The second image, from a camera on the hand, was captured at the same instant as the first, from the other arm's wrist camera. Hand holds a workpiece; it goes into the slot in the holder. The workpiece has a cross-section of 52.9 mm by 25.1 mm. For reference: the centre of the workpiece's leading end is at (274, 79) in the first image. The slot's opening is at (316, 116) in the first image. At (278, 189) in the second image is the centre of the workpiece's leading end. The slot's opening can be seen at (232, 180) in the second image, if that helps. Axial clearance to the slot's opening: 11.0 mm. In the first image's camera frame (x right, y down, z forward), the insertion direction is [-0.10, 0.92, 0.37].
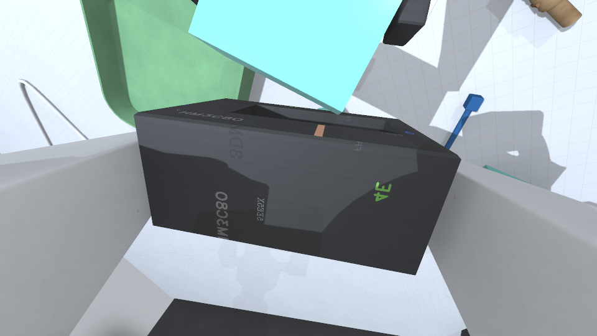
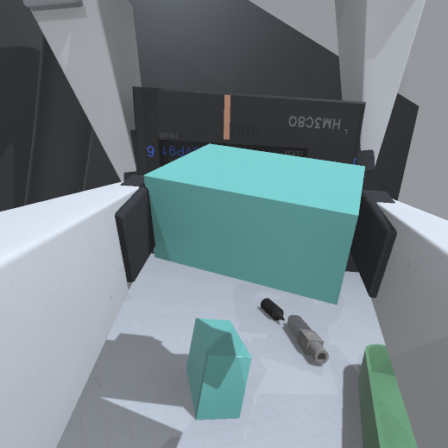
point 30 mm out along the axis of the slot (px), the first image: (328, 21)
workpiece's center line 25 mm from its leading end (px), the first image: (306, 7)
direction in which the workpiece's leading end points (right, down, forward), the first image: [-0.45, 0.86, 0.23]
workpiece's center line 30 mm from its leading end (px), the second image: (249, 227)
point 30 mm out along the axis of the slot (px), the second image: (227, 199)
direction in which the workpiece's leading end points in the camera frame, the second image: [0.33, -0.46, 0.83]
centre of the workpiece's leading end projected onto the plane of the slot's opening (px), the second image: (276, 183)
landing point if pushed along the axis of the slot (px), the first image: (272, 111)
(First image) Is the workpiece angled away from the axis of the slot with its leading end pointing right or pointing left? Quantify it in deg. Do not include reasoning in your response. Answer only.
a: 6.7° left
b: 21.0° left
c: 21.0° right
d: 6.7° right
b
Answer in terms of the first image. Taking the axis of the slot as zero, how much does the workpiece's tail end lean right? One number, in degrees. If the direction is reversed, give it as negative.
21.0
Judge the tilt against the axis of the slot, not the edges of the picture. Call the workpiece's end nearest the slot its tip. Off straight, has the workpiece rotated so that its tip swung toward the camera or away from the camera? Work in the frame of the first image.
Toward the camera
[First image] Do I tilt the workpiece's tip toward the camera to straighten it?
No.
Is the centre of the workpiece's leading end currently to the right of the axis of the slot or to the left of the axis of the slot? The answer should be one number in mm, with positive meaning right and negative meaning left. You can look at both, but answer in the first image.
-16.5
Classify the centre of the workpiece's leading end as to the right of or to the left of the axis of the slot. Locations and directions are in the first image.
left
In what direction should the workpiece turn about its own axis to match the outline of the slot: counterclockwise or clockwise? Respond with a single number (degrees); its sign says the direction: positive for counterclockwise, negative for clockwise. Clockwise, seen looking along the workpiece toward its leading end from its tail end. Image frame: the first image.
1.2
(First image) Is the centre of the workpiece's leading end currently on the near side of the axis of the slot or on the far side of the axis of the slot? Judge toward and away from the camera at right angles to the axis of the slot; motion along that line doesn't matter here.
far side
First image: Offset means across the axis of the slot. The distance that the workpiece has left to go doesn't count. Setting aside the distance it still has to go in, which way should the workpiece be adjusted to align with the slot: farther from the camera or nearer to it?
Nearer
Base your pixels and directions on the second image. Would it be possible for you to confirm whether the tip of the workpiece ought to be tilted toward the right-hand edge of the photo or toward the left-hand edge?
It ought to be tilted toward the left-hand edge.
